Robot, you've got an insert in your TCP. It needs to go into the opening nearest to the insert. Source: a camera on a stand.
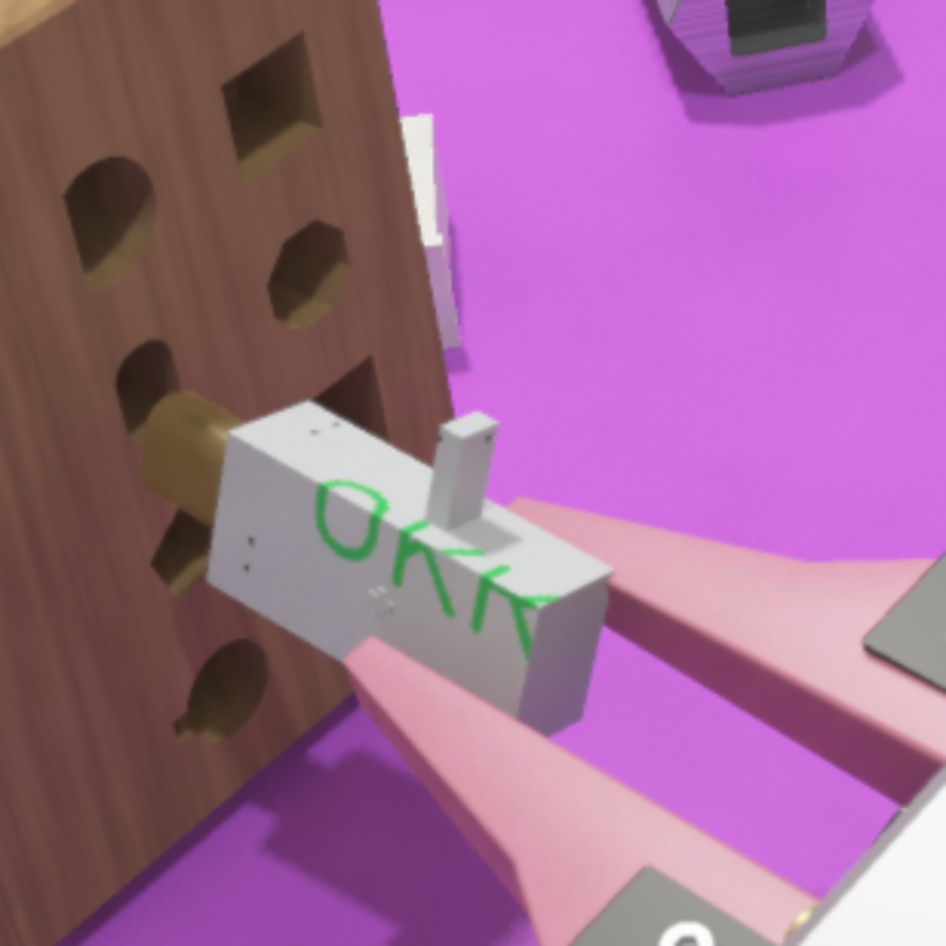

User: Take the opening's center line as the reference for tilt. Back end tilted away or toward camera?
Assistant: away
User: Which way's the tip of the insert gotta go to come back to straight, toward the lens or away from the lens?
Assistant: Away
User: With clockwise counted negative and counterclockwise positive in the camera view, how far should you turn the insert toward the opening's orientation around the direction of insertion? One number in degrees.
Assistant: +20°
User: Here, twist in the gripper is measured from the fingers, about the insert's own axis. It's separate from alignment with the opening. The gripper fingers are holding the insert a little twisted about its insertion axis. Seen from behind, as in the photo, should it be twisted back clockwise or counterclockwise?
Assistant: Counterclockwise
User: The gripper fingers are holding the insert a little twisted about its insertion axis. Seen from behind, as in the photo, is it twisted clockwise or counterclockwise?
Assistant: Clockwise
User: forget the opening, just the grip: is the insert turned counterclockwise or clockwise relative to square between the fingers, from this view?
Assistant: clockwise
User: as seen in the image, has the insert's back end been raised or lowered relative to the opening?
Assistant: it's been lowered.
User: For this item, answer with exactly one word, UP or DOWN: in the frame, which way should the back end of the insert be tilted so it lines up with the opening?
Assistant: UP
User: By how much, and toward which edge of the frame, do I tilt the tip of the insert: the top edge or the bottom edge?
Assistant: 3° toward the bottom edge
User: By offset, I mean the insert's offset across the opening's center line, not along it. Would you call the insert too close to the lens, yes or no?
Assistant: Yes
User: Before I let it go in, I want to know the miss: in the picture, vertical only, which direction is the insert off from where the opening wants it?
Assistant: Down
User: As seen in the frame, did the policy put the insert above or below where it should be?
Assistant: Below
